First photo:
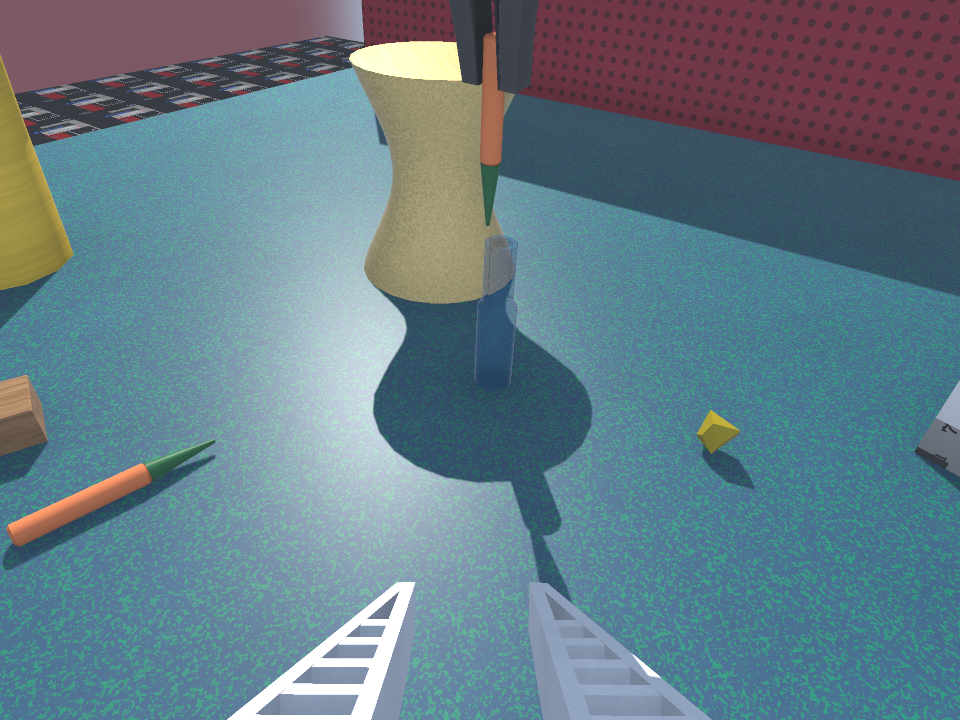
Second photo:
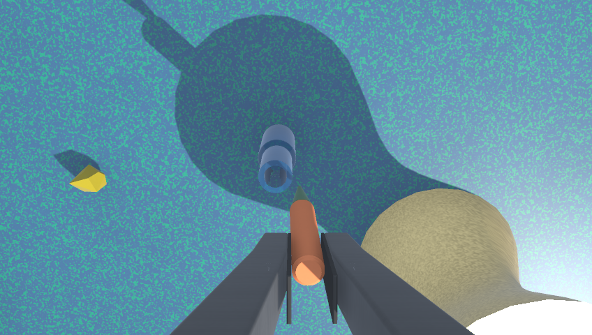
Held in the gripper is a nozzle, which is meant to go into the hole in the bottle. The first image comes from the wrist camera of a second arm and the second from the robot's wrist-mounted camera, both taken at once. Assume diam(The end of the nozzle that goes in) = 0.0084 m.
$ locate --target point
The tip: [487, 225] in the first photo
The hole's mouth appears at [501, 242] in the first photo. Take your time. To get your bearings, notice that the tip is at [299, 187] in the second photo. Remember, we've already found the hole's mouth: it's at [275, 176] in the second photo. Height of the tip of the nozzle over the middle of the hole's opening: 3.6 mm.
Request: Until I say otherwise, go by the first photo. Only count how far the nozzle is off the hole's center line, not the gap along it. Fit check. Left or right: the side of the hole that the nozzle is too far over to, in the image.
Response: Left
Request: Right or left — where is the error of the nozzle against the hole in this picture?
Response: Left
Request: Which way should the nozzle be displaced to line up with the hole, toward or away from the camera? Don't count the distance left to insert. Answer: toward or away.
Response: toward
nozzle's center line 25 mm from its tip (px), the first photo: [490, 169]
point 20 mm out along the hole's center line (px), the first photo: [504, 198]
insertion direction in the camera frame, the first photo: [-0.04, 0.80, 0.60]
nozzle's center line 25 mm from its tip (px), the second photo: [301, 207]
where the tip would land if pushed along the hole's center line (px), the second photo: [299, 184]
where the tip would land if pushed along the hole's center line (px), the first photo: [487, 232]
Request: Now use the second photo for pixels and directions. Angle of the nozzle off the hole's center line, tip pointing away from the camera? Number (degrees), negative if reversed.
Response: 0
